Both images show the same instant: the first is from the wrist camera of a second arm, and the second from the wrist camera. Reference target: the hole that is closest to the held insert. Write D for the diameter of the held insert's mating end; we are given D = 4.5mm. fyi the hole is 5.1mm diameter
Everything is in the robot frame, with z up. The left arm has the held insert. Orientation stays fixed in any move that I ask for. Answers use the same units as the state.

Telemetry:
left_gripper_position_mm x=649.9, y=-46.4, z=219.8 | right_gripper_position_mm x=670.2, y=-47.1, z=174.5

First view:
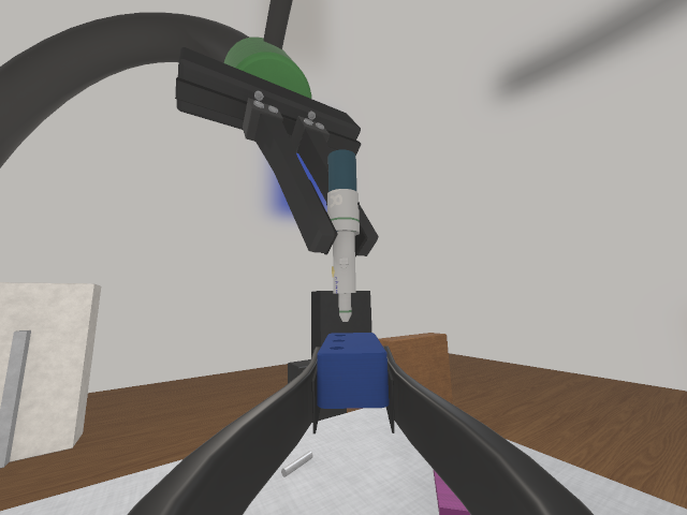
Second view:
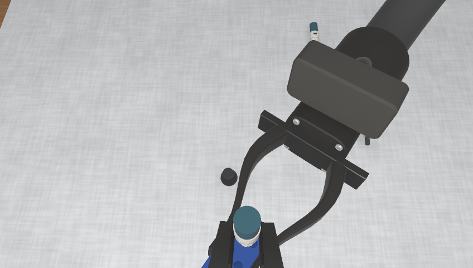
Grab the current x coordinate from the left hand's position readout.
649.9
